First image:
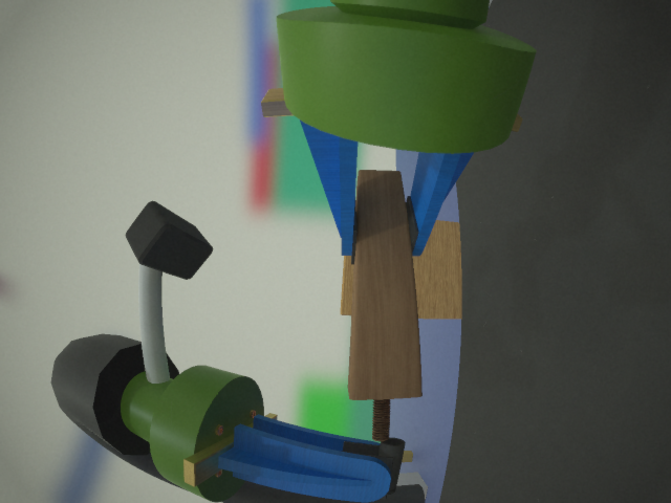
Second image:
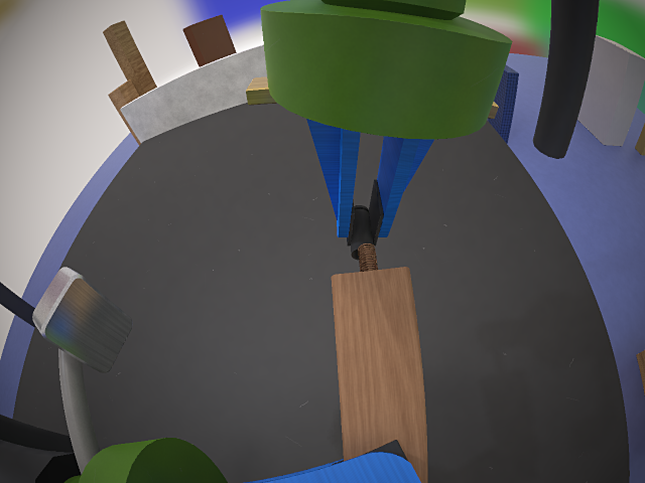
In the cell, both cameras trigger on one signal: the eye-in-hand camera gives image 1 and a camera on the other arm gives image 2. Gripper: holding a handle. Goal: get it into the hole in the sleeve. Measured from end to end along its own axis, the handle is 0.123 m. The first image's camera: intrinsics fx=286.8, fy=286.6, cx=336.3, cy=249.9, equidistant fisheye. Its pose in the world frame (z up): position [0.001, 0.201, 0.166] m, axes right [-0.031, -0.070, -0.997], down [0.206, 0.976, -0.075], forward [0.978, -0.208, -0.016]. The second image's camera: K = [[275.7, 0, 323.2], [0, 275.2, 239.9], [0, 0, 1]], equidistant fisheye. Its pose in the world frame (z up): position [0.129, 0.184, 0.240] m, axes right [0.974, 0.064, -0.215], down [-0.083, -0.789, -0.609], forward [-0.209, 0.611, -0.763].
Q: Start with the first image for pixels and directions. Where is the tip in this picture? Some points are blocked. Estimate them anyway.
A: (380, 438)
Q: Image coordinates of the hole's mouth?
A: (393, 441)
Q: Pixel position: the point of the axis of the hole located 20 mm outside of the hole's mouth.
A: (399, 400)
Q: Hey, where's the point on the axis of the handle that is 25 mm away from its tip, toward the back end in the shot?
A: (382, 386)
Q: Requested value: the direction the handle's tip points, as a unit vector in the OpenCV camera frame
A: [-0.01, 0.96, -0.28]
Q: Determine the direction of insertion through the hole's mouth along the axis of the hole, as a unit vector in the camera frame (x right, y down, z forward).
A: [-0.12, 0.96, -0.26]
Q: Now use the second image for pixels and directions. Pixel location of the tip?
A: (366, 248)
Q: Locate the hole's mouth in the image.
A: (362, 254)
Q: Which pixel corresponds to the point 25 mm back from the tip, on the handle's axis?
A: (372, 296)
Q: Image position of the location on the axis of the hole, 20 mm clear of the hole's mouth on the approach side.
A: (366, 293)
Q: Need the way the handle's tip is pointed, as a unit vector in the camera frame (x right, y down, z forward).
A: [0.00, -0.74, 0.67]
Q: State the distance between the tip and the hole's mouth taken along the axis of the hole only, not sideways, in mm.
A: 0.5 mm
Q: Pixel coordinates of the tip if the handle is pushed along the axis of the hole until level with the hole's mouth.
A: (366, 247)
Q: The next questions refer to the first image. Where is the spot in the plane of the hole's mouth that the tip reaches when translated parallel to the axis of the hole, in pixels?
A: (380, 439)
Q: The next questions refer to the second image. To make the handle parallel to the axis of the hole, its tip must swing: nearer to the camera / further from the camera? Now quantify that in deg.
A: Nearer, 6°
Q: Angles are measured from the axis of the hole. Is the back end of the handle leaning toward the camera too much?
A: Yes
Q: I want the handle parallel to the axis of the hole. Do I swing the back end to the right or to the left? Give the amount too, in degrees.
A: Left, 1°
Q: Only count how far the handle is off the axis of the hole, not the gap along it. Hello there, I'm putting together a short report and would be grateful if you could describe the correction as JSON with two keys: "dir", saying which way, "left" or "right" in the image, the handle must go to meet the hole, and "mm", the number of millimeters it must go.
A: {"dir": "left", "mm": 1.9}
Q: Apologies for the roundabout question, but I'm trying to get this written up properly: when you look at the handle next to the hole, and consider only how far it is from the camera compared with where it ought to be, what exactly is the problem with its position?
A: It's too close to the camera
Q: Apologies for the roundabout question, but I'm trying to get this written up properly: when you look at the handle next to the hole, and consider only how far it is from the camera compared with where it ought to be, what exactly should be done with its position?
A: Move it farther from the camera
